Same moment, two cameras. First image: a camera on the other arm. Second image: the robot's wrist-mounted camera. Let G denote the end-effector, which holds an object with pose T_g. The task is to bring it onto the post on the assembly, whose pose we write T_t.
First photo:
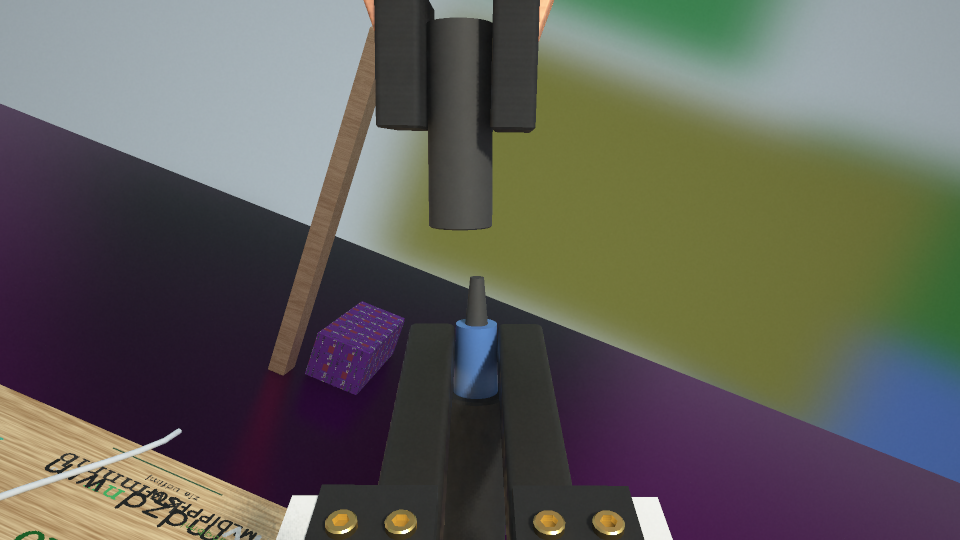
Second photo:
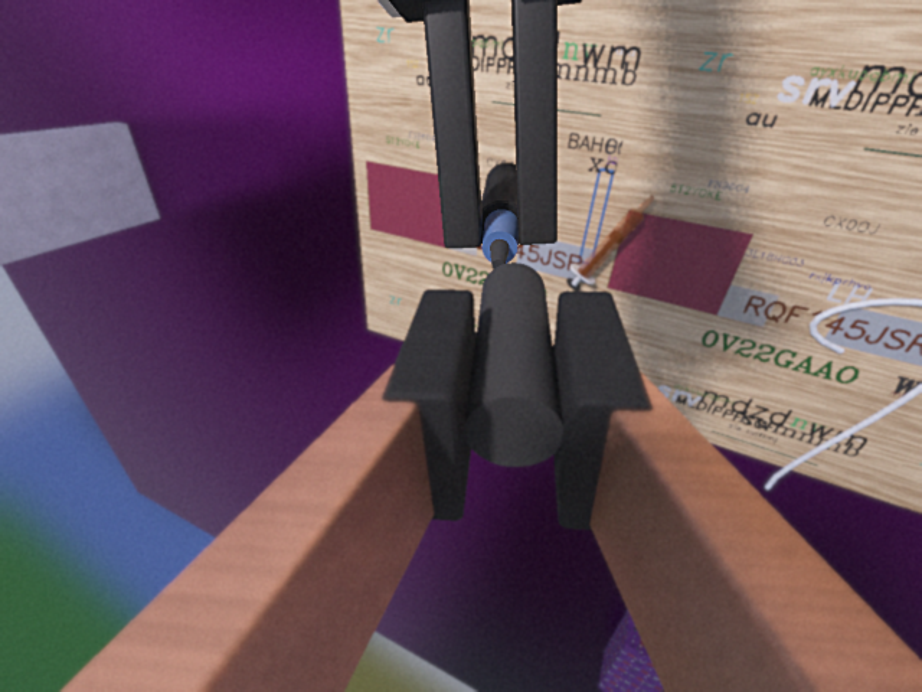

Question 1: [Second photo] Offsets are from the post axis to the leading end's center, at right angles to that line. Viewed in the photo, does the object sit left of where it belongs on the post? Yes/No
No
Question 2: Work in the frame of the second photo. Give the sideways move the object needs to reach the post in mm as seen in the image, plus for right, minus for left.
-4 mm
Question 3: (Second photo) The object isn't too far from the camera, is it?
Yes, it is.
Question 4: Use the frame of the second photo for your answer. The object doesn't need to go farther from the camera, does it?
No, it doesn't.
